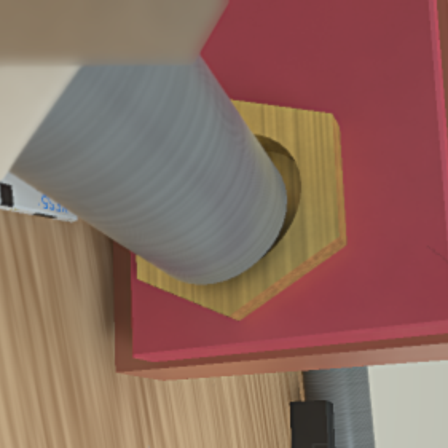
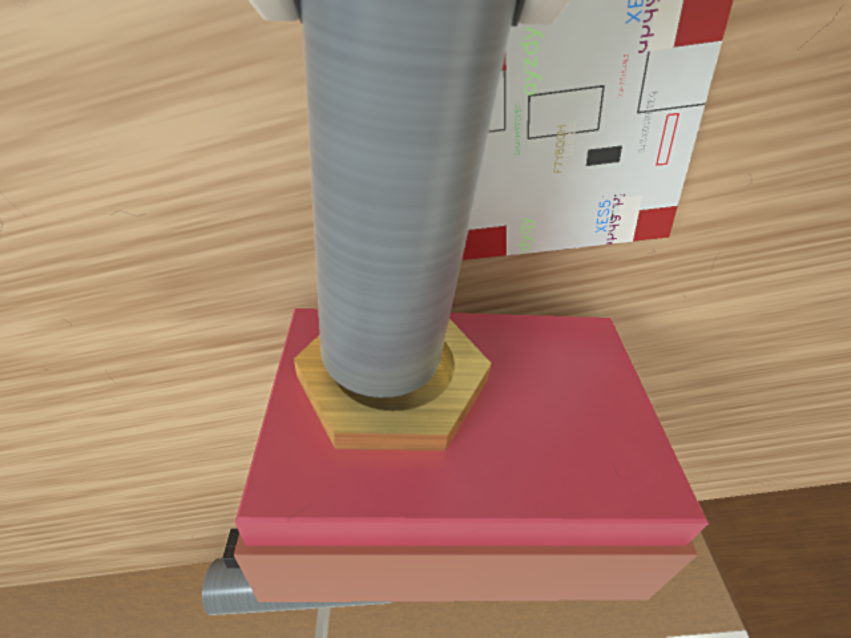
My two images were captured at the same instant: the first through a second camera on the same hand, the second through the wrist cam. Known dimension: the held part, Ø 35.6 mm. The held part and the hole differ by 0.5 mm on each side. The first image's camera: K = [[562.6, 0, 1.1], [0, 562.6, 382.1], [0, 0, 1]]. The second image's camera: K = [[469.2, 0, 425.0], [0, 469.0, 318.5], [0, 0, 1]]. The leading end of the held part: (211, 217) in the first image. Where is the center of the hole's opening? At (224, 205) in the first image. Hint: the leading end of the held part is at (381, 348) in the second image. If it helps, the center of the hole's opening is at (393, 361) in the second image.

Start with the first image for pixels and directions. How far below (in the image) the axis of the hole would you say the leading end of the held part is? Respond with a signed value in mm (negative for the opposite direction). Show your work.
Tip at (211, 217), hole at (224, 205)
Gap along the axis ≈ 3.1 mm
Pushed straight in, it lands at (216, 220)
Its miss has a component of 13.4 px toward the bottom of the picture
Scale that way ≈ 3.69 px/mm
Offset = 13.4 / 3.69 = 3.6 mm
Answer: 3.6
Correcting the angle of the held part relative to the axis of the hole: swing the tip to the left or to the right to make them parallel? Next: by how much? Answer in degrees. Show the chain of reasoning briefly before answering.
Tip at (211, 217)
50 mm back along its center line: (116, 125)
If it were straight, that would be at (109, 141)
The difference has a component of 7.7 px to the right
At about 4.93 px/mm, that's 7.7 / 4.93 = 1.6 mm
Its back end leans asin(1.6 / 50) = 2° that way, so its tip points to the left
Answer: 2° right
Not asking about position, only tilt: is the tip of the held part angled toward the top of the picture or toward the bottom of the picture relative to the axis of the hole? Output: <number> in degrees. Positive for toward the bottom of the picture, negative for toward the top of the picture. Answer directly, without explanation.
3
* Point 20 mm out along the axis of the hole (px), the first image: (191, 178)
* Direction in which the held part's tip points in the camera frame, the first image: [0.65, 0.13, 0.75]
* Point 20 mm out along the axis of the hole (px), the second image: (395, 310)
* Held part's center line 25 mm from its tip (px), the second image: (386, 284)
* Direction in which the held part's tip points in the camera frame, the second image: [-0.12, 0.72, 0.69]
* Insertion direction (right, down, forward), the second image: [-0.06, 0.74, 0.67]
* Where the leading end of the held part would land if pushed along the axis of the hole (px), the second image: (381, 355)
